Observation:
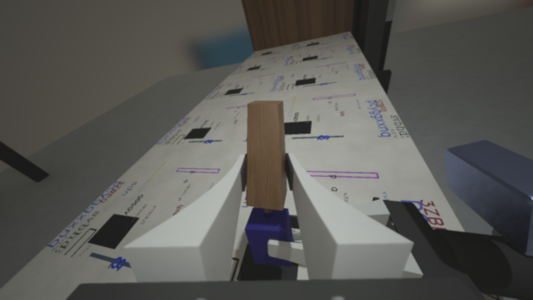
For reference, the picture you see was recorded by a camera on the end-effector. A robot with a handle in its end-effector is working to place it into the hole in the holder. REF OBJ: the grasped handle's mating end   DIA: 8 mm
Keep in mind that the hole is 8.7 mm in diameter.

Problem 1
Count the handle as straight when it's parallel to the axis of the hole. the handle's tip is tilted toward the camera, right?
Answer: yes

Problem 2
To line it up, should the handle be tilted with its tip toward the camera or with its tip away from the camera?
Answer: Tilt it 2° with its tip away from the camera.

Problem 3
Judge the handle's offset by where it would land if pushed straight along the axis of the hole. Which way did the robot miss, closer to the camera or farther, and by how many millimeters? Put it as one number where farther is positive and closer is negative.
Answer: -3.0 mm

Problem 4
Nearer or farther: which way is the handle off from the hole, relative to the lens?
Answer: Nearer

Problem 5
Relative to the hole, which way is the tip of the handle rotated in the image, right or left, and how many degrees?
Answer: Left, 10 degrees

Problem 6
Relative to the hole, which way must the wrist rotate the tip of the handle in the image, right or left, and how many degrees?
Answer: Right, 10 degrees

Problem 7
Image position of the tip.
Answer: [268, 209]

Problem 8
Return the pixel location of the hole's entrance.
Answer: [267, 214]

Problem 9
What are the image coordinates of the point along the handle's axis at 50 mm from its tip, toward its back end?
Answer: [267, 157]

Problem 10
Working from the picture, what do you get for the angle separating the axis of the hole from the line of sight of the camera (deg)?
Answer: 46°

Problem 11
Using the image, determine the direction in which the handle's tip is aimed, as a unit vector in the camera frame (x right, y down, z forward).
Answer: [0.02, 0.93, 0.36]

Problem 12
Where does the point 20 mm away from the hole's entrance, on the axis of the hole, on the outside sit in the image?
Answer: [264, 197]

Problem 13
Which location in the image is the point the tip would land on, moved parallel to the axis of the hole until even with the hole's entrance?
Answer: [269, 217]

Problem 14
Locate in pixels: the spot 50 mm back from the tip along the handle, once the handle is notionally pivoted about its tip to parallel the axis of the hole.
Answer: [256, 160]
